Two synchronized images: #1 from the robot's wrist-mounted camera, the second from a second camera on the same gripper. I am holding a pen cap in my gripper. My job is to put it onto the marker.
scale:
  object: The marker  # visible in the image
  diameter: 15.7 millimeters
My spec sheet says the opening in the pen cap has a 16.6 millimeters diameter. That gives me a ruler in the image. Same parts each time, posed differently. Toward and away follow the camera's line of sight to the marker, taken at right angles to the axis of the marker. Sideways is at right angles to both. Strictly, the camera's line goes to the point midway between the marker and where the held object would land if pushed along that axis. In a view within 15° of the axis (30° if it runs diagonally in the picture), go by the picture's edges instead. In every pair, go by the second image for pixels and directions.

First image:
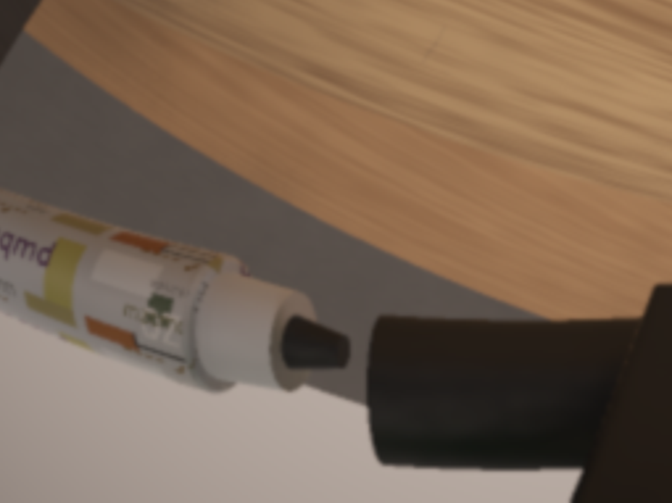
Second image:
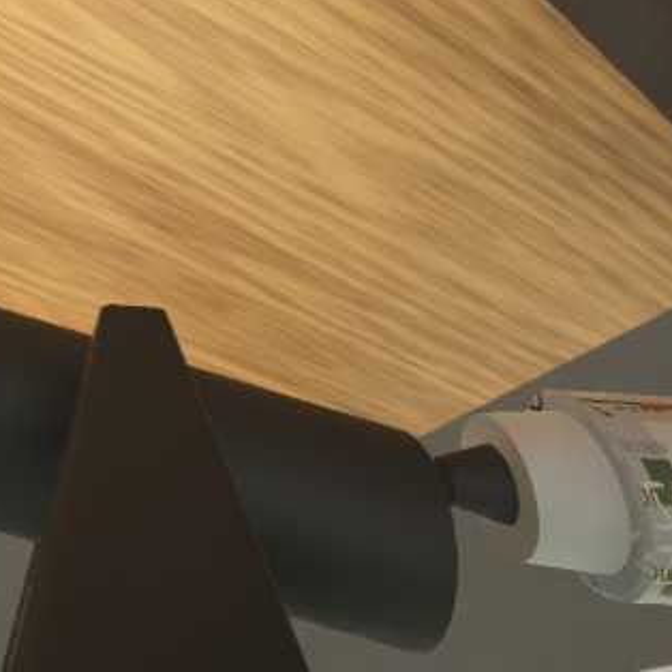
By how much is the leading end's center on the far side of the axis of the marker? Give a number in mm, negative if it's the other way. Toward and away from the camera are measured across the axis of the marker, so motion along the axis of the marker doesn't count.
0.0
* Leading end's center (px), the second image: [405, 532]
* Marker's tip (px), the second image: [443, 480]
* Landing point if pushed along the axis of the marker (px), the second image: [456, 534]

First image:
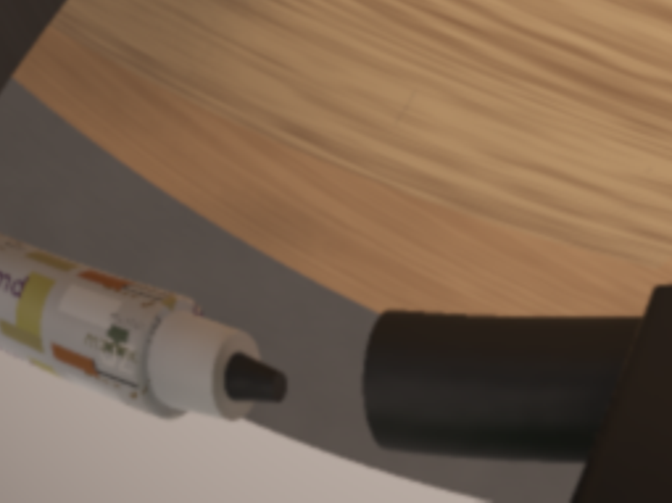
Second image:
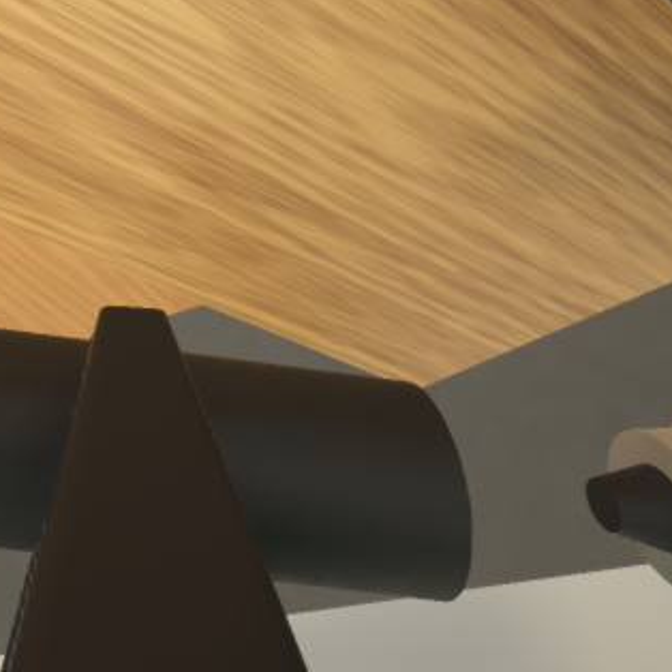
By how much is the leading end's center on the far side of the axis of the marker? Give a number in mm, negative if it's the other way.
6.2
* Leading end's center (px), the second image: [423, 482]
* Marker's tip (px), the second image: [602, 504]
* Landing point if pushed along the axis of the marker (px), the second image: [561, 490]

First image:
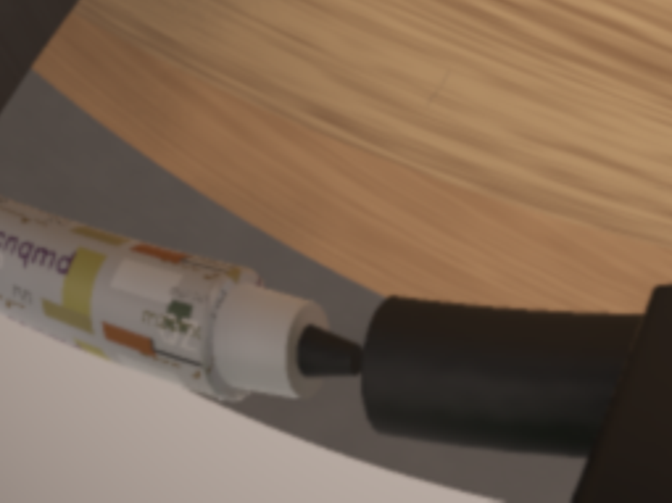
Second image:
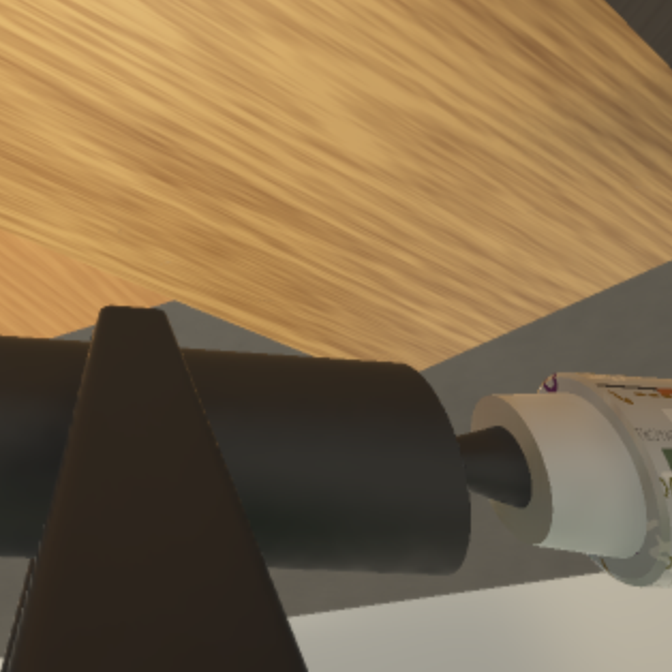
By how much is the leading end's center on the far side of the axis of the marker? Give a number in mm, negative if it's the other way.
0.0
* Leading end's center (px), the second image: [419, 460]
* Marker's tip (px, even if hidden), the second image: [453, 462]
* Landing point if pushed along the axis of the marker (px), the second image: [453, 462]

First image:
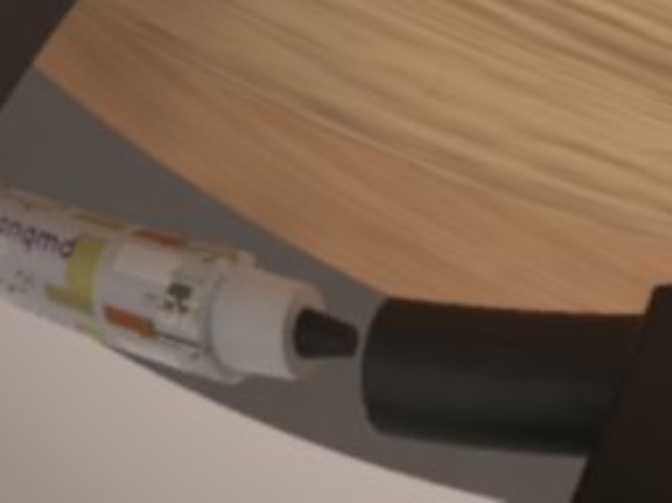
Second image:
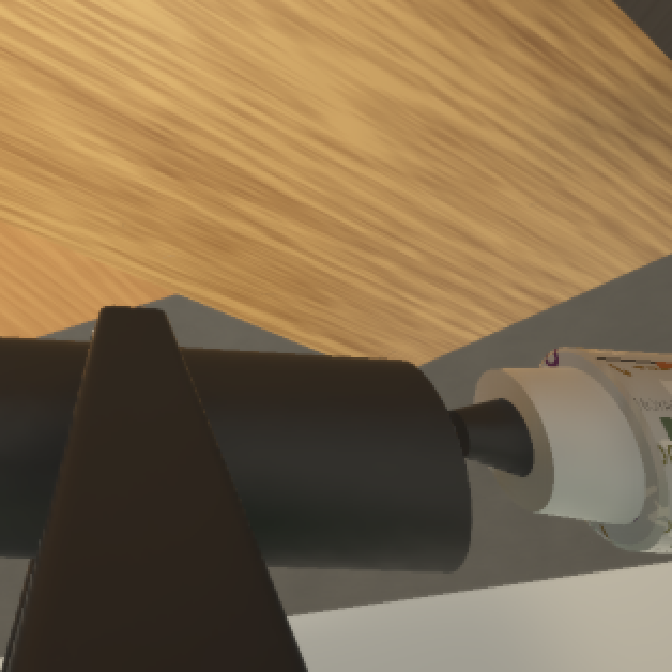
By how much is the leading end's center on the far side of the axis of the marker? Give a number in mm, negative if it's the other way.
-0.8
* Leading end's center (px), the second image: [421, 458]
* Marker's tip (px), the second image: [457, 433]
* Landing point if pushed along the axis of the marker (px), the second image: [467, 460]
